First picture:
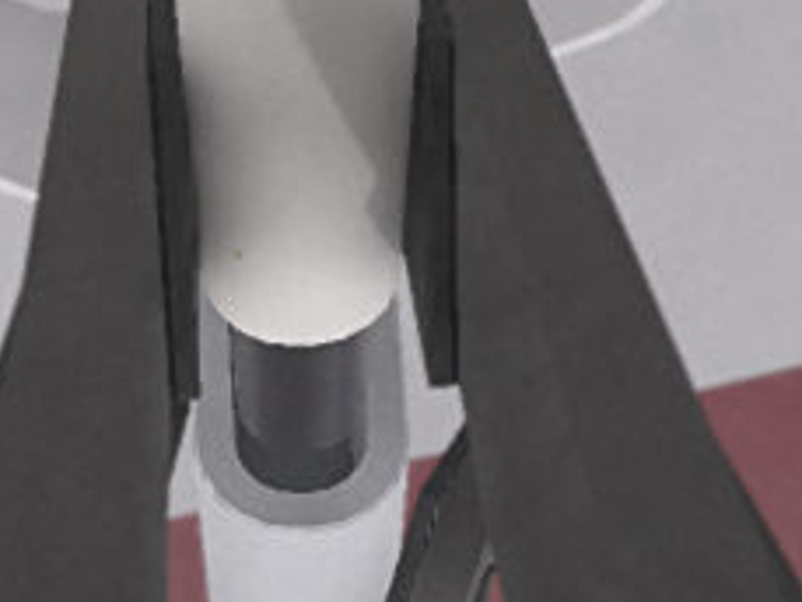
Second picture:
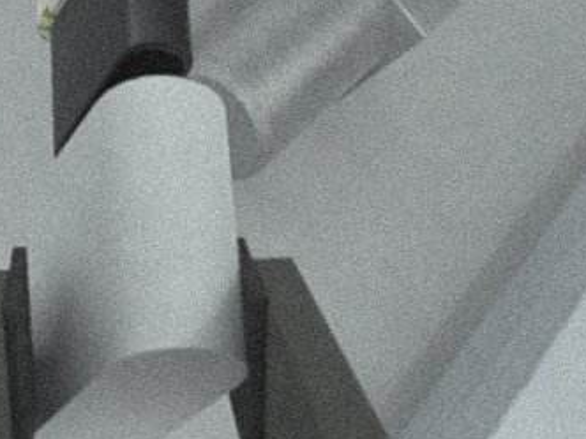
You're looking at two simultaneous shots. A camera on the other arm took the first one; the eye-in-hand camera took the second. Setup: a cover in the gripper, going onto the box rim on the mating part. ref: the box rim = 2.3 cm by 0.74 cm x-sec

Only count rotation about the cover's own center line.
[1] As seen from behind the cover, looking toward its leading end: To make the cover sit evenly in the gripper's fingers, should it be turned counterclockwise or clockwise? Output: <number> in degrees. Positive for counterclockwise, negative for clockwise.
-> +25.3
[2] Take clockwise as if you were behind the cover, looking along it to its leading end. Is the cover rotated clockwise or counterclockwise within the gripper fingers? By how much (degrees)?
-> 25.3 degrees clockwise
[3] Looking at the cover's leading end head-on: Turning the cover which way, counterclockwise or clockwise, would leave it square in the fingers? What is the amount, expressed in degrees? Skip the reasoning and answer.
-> 25.3 degrees clockwise
